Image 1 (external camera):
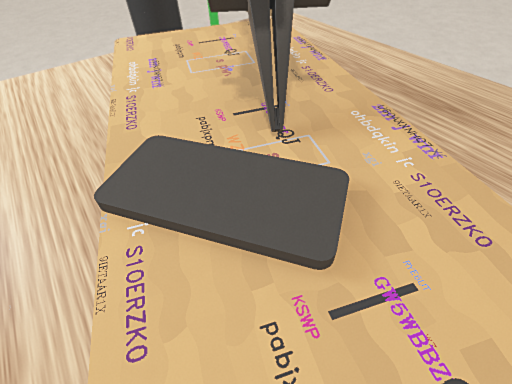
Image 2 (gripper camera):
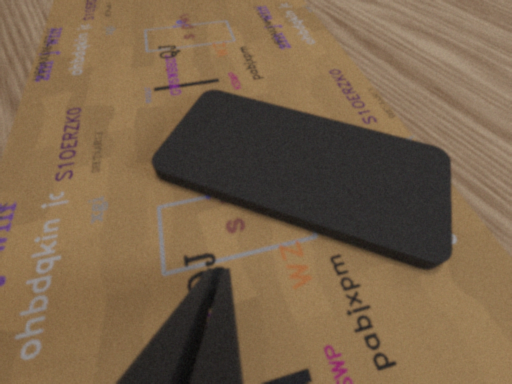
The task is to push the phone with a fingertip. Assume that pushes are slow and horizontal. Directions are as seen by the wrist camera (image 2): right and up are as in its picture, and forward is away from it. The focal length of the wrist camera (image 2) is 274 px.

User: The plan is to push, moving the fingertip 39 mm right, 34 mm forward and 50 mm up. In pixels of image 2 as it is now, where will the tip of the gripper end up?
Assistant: [299, 163]

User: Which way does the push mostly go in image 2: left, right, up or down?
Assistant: up

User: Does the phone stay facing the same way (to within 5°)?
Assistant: Yes
